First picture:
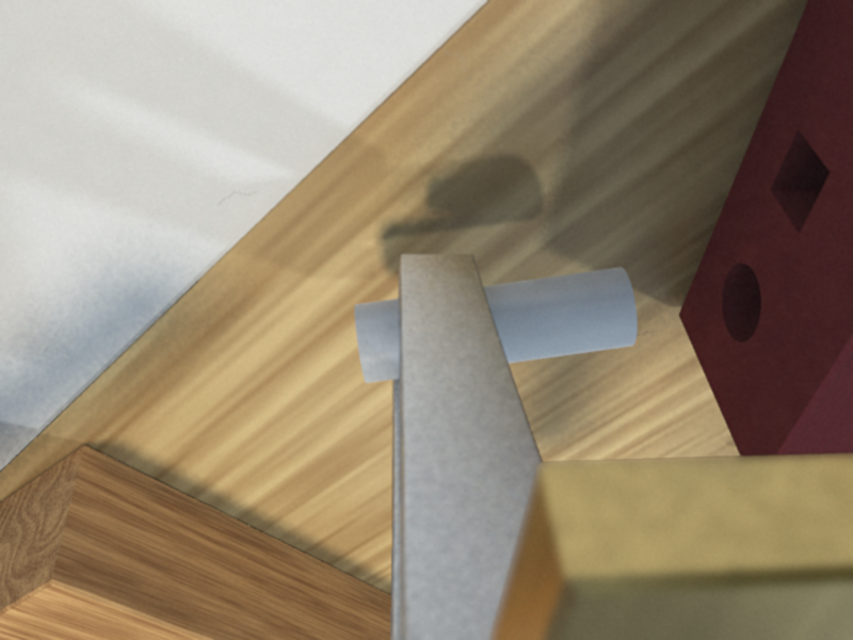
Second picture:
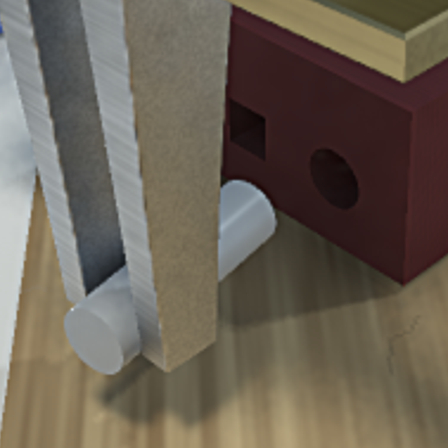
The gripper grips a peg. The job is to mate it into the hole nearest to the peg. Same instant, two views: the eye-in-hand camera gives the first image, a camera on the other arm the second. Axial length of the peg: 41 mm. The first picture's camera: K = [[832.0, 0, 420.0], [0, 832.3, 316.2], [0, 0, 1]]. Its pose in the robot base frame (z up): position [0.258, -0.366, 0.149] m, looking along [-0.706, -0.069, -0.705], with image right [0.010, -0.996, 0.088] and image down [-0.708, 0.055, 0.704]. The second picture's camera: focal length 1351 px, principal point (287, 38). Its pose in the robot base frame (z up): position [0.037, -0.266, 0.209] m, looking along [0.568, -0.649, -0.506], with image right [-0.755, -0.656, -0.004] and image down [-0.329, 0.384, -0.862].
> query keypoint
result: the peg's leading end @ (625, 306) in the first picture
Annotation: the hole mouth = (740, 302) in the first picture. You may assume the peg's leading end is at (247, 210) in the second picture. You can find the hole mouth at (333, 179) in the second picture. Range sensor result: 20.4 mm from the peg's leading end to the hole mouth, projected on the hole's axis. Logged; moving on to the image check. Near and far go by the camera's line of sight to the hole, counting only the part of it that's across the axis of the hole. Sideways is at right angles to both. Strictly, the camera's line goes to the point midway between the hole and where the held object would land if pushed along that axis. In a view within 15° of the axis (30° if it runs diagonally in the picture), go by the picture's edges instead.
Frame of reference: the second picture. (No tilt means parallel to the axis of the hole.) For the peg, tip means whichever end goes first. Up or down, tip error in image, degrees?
Up 7°
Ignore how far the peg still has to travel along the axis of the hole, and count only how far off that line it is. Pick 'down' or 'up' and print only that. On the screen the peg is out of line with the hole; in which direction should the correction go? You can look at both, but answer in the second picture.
down
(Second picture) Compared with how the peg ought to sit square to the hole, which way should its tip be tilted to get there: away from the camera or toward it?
Toward it
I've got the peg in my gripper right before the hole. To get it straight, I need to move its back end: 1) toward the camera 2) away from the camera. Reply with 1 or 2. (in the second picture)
2
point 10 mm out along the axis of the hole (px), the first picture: (680, 303)
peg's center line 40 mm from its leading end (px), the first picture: (367, 342)
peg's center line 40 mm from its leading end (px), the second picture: (97, 337)
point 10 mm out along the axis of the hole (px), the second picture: (296, 202)
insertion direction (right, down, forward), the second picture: [0.70, -0.36, 0.61]
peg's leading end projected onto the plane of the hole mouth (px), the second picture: (326, 162)
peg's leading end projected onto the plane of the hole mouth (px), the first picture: (751, 305)
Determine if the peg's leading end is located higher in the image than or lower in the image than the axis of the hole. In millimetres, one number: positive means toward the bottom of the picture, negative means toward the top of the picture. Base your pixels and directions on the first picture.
+0.5
